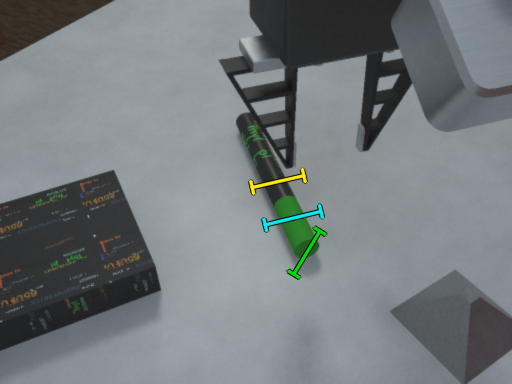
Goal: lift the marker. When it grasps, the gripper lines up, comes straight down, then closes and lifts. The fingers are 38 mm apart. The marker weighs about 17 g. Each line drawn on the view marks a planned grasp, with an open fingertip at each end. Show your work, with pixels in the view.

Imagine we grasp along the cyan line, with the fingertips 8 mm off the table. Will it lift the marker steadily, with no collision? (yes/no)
Open fingertips: [265, 224] and [320, 211]
Way in: clear.
The fingers overlap it by 9 mm from their tips.
Width at the pads: 15 mm
Once gripped, the pads press on it head-on.
Weight: about 17 g
Center of mass: [272, 176], 42 mm horizontally from the middle of where it's gripped
The pads can hold that.
Answer: yes
